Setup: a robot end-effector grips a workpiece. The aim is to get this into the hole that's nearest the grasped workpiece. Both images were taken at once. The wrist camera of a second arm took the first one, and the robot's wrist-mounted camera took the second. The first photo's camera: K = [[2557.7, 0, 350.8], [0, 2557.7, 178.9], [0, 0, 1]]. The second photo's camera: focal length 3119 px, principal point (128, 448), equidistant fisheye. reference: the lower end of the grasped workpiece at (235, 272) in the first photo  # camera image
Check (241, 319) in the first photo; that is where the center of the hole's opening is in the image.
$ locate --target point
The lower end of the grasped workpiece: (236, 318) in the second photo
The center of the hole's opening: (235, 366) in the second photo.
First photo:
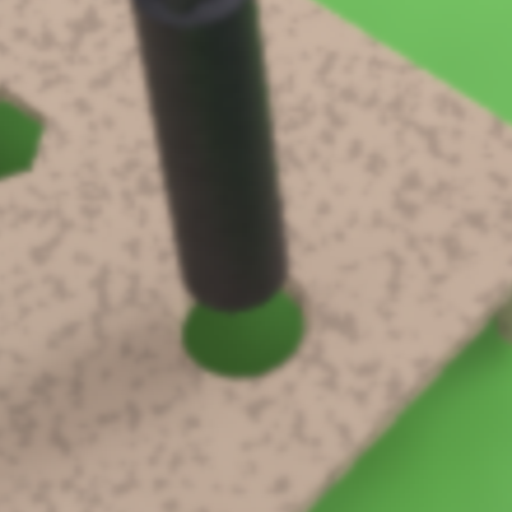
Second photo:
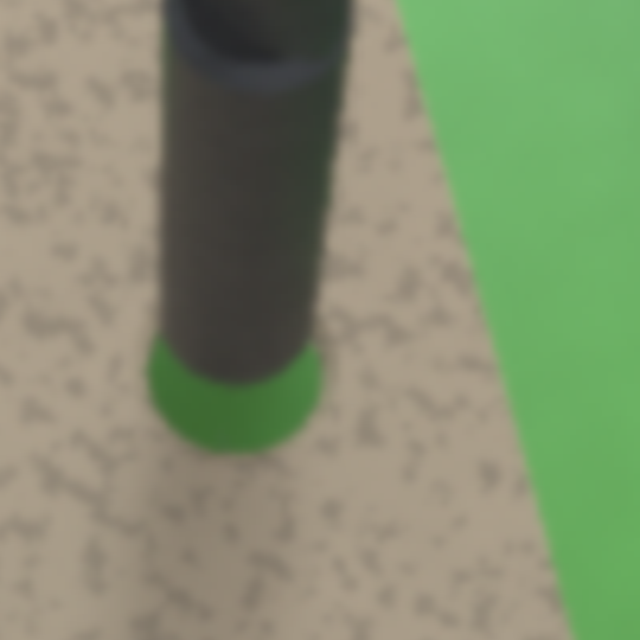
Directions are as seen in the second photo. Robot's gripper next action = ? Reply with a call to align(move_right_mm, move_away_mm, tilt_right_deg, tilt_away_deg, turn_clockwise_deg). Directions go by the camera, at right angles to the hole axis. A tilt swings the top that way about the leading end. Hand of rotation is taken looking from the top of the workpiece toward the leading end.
align(0.2, -0.2, 0, 0, 0)
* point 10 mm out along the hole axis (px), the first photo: (232, 259)
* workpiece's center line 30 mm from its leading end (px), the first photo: (203, 64)
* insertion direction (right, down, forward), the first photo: [0.05, 0.58, 0.81]
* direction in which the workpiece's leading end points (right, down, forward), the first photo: [0.05, 0.59, 0.81]
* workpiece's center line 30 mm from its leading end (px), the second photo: (251, 102)
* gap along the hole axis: 7.4 mm
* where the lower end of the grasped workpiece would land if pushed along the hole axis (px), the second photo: (232, 363)
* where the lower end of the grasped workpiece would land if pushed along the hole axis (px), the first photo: (242, 317)
